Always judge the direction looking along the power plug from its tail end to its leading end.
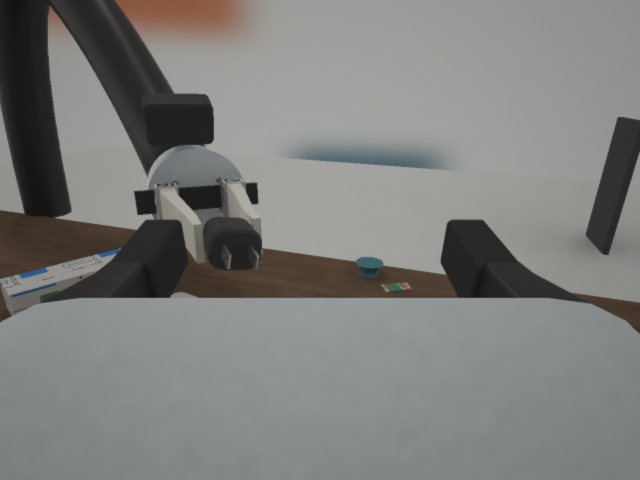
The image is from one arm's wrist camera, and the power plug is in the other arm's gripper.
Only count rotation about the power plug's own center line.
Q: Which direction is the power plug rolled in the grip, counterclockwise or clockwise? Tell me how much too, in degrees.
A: Counterclockwise, 9.0°
